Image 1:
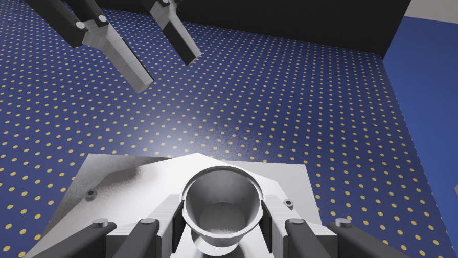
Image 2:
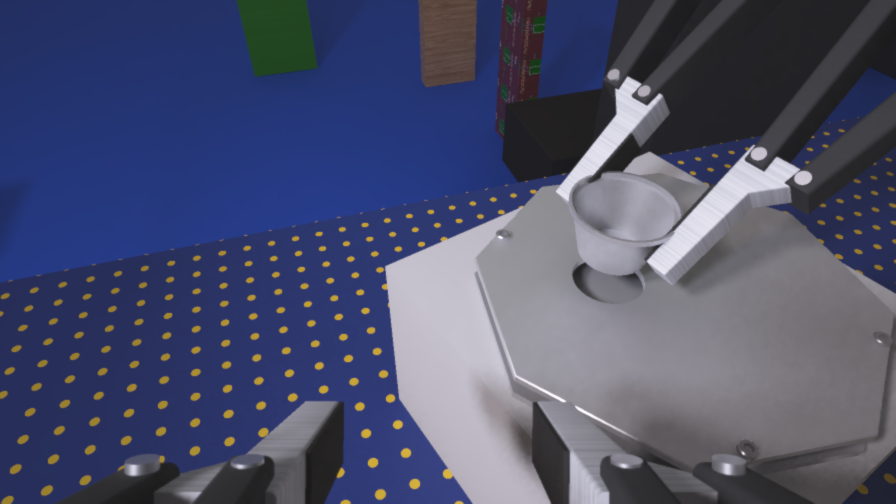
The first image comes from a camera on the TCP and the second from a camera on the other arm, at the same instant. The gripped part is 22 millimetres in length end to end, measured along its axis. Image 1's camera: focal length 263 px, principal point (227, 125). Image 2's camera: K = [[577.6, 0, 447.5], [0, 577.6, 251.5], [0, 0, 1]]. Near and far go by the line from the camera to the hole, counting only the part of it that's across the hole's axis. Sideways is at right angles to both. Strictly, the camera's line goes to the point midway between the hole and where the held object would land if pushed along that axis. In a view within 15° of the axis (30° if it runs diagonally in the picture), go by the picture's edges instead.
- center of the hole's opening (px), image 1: (216, 230)
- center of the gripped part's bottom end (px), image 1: (222, 222)
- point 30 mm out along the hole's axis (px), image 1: (218, 197)
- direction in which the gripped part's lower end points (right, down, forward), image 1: [-0.02, 0.77, 0.64]
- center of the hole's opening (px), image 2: (608, 278)
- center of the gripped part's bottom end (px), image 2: (611, 251)
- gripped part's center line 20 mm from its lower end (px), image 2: (624, 209)
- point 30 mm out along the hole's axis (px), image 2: (623, 216)
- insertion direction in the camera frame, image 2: [0.01, 0.75, 0.67]
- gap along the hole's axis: 10.9 mm
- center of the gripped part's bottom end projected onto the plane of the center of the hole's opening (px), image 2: (606, 272)
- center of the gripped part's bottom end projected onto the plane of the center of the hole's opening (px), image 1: (221, 233)
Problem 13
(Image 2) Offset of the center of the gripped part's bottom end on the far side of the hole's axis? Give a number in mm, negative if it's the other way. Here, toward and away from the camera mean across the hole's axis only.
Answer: 3.0
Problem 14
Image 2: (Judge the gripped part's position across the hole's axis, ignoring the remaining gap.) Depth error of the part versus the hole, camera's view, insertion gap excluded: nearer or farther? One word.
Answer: farther
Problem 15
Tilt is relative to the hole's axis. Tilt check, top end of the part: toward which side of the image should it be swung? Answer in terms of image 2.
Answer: Left
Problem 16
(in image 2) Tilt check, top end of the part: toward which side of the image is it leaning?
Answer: Right
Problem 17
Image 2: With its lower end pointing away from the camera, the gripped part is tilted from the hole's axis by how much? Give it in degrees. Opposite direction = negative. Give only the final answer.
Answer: 1
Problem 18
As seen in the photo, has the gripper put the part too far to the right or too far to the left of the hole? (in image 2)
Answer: It has put it too far to the left.
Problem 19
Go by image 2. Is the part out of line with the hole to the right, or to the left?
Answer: left
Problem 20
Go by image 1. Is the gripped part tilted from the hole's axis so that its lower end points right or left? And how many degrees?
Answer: right, 3°
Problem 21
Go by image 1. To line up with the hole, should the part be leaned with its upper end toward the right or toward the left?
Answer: Its upper end should be leaned toward the right.
